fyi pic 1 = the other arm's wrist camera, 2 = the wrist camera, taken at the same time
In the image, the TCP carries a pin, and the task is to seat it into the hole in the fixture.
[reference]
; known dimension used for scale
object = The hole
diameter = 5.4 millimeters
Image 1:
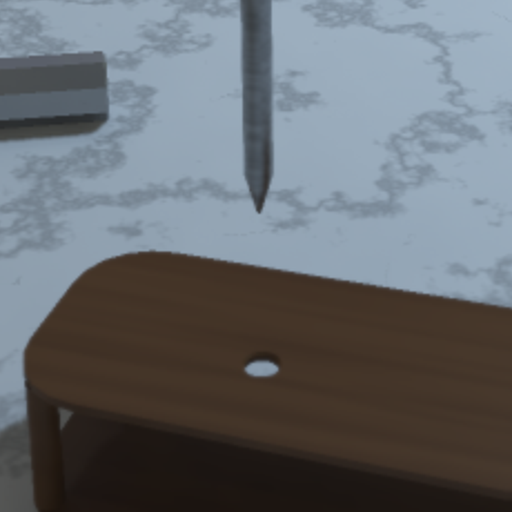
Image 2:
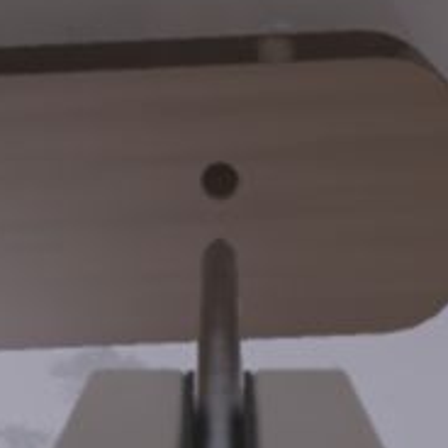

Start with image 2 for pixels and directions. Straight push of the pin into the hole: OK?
Yes. It's lined up and straight, so push it straight in.
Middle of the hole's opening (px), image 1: [261, 363]
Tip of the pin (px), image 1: [259, 212]
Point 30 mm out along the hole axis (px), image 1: [259, 195]
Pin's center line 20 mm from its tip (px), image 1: [257, 91]
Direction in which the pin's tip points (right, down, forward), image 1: [0.01, 0.94, 0.34]
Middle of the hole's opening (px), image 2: [220, 180]
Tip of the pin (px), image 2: [219, 239]
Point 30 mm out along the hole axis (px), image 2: [220, 250]
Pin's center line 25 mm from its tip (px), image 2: [219, 319]
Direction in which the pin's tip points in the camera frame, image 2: [0.00, -0.24, 0.97]
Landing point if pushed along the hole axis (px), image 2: [219, 177]
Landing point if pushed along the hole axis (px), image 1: [261, 365]

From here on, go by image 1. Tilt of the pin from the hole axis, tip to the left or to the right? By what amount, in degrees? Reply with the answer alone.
0.0°
